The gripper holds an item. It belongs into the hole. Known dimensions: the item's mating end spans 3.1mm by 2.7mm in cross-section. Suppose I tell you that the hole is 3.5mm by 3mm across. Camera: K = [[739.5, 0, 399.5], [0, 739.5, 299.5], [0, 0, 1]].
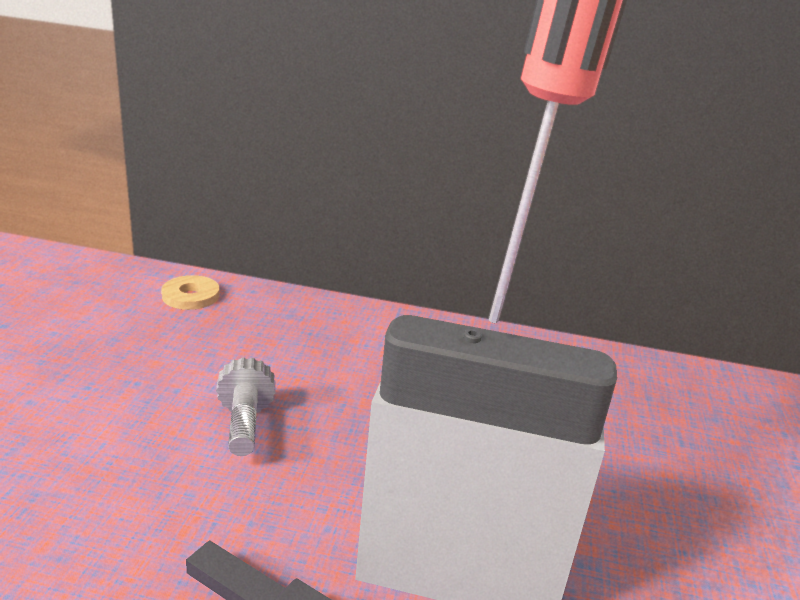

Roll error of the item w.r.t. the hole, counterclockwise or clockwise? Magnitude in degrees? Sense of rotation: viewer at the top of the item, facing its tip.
Can't tell exactly from this view: somewhere between 5° clockwise and 43° counterclockwise. I'd look again from closer, or from another side.
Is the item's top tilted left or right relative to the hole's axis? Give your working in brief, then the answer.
Tip at [493, 321]
50 mm back along its center line: [533, 175]
If it were straight, that would be at [519, 173]
The difference has a component of 13.9 px right
At about 3.47 px/mm, that's 13.9 / 3.47 = 4.0 mm
Its top leans asin(4.0 / 50) = 5° that way, so its tip points left
So: right
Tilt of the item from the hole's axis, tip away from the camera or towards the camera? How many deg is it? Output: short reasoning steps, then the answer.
If it were straight, the item would be seen about 61° from end-on
It's seen about 62° from end-on
Its top leans 62 - 61 = 1° away from the camera, so its tip points towards the camera
So: 1° towards
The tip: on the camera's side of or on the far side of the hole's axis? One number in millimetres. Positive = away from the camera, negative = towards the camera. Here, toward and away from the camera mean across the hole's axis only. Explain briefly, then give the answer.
Tip at [493, 321], hole at [473, 333]
Gap along the axis ≈ 5.8 mm
Pushed straight in, it lands at [490, 336]
Its miss has a component of 0.2 px towards the camera
Scale that way ≈ 1.55 px/mm
Offset = 0.2 / 1.55 = 0.1 mm
So: -0.1
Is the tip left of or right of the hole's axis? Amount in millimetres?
5.8 mm right
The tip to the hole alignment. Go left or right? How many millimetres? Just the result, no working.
5.8 mm left
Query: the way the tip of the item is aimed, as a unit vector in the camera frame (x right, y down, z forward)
[-0.17, 0.87, 0.47]
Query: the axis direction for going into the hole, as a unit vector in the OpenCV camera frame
[-0.09, 0.87, 0.48]
